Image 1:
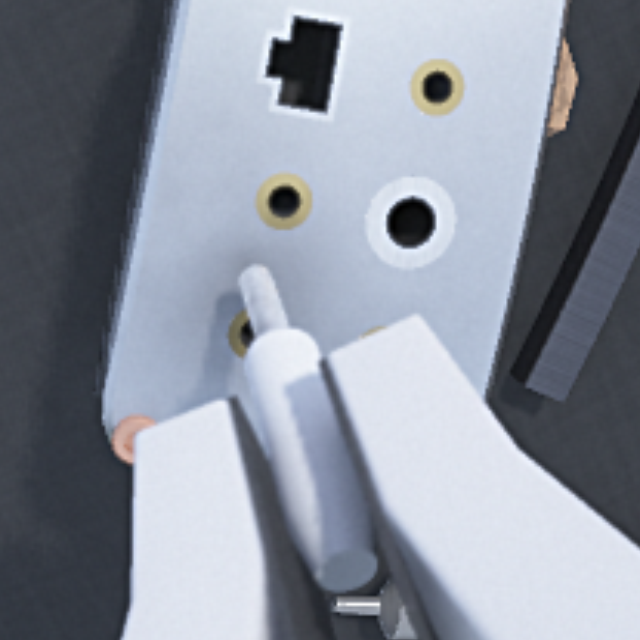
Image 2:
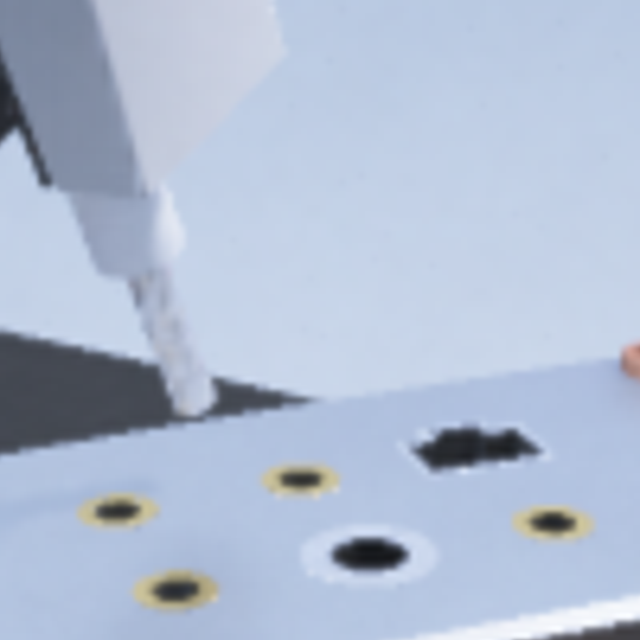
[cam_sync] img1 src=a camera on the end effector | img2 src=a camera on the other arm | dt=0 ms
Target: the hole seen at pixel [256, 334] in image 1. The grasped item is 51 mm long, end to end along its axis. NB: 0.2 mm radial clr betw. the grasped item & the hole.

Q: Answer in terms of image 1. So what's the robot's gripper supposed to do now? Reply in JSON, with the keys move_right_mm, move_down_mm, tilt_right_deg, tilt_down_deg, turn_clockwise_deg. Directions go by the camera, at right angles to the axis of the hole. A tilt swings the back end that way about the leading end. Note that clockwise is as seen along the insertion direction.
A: {"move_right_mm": 1.3, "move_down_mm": 9.4, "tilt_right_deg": -5, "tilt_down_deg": -19, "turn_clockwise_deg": 0}
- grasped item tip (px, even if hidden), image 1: [254, 277]
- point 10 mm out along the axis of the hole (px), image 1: [264, 354]
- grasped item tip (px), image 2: [197, 405]
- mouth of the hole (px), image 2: [117, 511]
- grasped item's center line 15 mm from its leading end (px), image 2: [149, 277]
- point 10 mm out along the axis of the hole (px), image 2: [111, 412]
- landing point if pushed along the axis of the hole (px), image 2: [200, 482]
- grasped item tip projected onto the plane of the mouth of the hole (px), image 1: [248, 264]

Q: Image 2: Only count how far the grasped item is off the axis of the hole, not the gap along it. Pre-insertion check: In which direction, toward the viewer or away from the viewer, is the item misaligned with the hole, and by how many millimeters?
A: Away from the viewer, 5.4 mm
